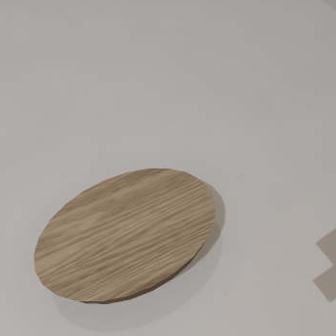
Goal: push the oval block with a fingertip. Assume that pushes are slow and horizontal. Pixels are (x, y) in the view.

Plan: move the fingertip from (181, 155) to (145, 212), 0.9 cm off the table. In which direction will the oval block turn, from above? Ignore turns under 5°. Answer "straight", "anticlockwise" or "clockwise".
straight
